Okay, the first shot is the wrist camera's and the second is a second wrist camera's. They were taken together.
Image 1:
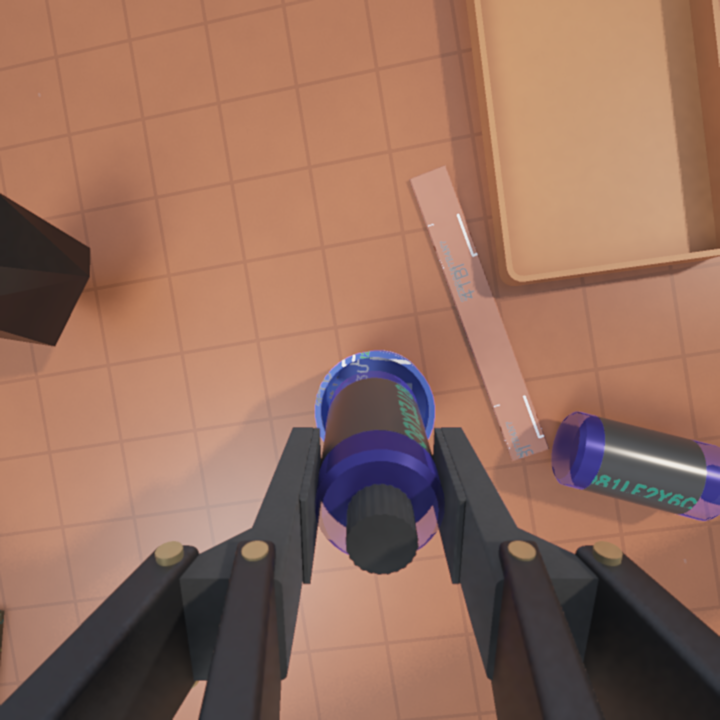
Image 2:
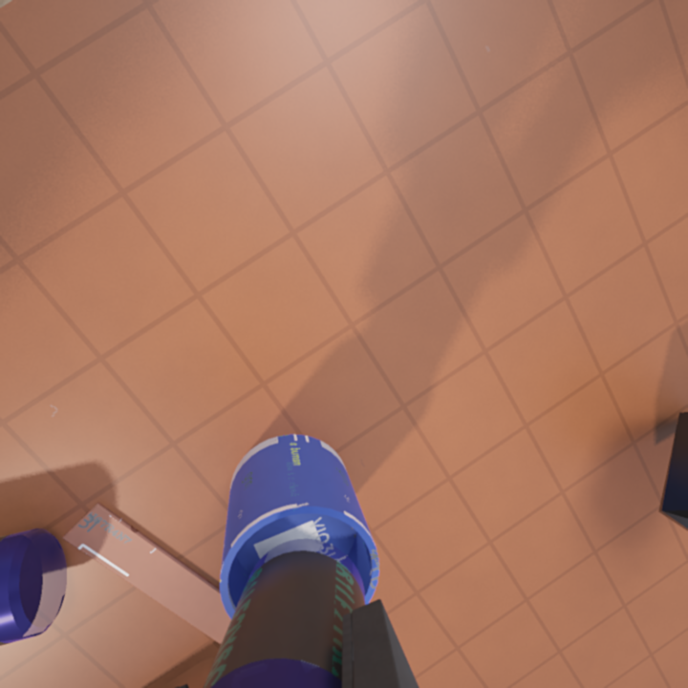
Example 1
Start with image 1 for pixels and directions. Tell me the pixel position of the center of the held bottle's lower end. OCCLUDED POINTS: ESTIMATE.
[373, 410]

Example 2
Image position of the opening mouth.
[374, 411]

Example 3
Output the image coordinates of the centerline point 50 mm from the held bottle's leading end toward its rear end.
[378, 484]

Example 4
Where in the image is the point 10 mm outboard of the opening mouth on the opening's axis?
[372, 415]

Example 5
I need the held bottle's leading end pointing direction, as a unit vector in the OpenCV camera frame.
[0.00, -0.30, 0.95]

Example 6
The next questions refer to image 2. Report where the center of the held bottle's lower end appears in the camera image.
[305, 594]

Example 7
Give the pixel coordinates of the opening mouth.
[302, 578]

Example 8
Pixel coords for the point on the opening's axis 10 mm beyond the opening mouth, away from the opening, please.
[305, 604]

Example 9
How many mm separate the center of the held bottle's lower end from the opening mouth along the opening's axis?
5.3 mm

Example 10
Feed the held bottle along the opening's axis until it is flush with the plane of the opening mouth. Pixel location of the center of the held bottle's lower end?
[304, 581]

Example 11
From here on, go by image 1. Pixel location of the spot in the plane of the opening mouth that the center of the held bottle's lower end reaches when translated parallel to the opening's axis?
[374, 408]

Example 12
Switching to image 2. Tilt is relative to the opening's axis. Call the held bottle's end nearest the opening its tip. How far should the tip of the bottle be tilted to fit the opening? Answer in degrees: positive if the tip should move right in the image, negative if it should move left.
-9.1°

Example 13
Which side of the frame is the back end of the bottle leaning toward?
Left

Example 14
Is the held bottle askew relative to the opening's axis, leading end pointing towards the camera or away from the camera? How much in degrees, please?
away, 14.0 degrees

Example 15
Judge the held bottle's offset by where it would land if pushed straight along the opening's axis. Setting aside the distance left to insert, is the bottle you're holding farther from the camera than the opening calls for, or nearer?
Farther

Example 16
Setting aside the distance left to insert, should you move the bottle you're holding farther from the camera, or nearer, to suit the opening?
Nearer

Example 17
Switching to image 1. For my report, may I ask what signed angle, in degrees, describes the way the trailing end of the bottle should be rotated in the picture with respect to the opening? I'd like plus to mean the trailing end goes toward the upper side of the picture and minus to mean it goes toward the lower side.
+16.0°

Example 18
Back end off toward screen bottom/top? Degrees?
Toward screen bottom, 16.0°
